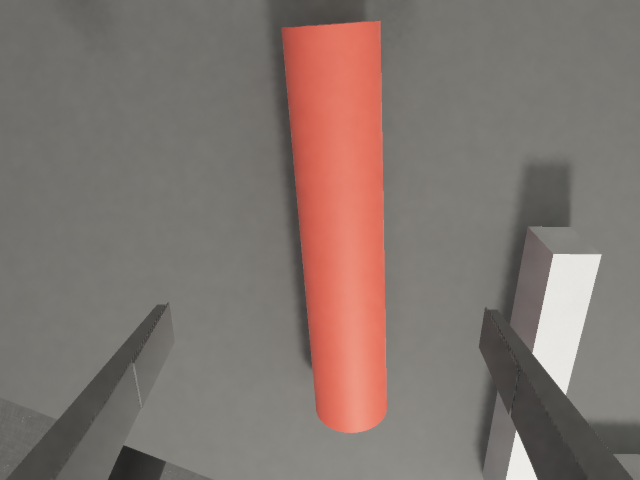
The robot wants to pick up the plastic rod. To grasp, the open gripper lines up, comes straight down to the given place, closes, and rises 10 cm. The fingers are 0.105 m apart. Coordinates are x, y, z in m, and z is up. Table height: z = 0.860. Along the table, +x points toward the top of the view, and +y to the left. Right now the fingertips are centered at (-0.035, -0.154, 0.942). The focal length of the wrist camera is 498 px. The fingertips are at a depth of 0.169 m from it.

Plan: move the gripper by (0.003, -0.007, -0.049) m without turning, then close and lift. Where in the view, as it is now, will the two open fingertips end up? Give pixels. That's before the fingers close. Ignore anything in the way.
(221, 252) and (467, 255)

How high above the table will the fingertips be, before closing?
0.033 m

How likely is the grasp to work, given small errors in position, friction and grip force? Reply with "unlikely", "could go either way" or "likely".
unlikely

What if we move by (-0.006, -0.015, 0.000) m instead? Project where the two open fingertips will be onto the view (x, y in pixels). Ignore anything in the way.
(217, 337) and (524, 342)

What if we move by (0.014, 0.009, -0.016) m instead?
(155, 264) and (448, 268)

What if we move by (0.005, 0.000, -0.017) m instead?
(184, 286) and (470, 290)

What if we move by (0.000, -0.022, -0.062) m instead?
(260, 247) and (492, 249)
